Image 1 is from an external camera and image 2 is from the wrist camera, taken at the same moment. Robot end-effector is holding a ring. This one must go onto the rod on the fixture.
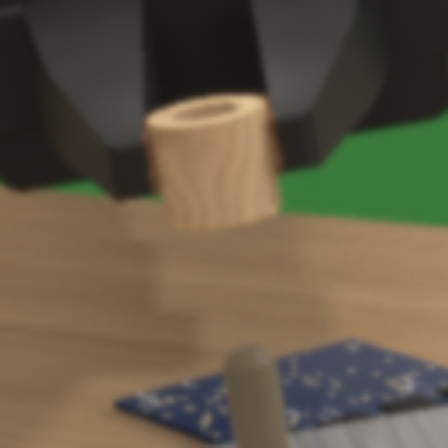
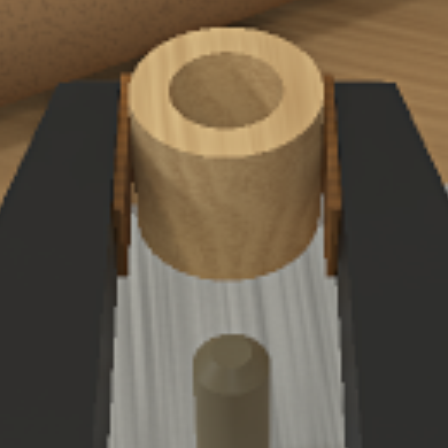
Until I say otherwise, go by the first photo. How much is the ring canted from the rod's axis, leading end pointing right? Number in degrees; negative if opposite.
0

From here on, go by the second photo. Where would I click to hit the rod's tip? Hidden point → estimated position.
(231, 352)

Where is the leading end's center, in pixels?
(228, 215)

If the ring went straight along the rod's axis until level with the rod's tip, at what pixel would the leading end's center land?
(231, 356)

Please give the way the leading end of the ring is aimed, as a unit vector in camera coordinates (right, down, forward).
[0.01, 0.72, 0.70]

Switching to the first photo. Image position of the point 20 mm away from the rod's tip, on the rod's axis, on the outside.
(224, 218)

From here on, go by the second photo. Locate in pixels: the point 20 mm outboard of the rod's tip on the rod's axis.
(228, 214)

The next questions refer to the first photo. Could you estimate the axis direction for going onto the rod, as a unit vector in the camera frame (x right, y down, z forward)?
[0.18, 0.96, 0.20]

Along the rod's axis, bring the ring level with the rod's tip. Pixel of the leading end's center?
(246, 347)

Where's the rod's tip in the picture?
(246, 349)

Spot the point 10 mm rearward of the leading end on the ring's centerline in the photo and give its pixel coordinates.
(212, 148)

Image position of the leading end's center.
(223, 214)
